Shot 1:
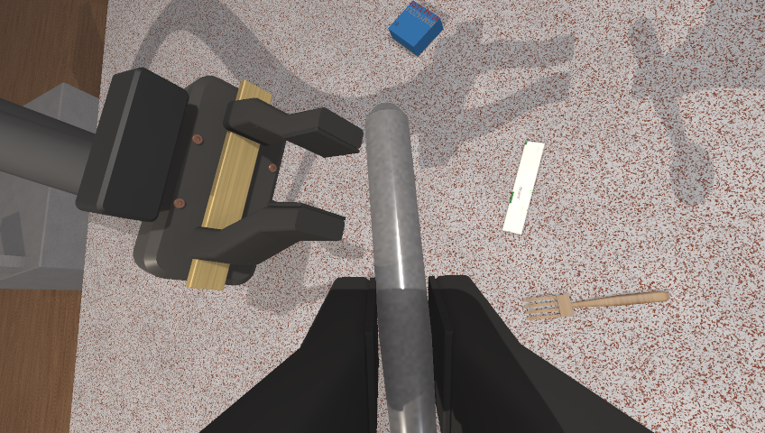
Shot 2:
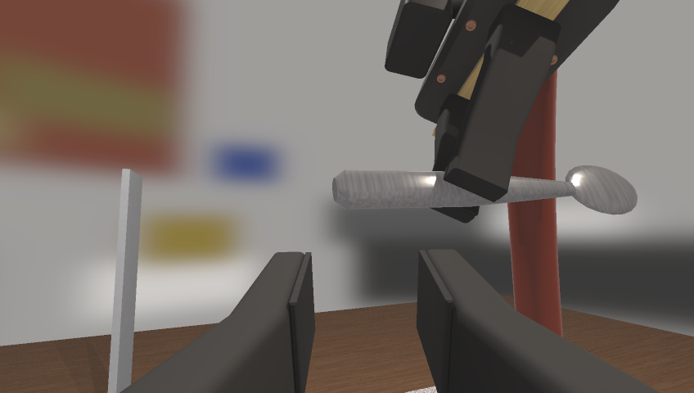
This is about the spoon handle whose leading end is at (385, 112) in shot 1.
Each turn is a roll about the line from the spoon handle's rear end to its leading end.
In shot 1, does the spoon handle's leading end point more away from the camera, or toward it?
Away
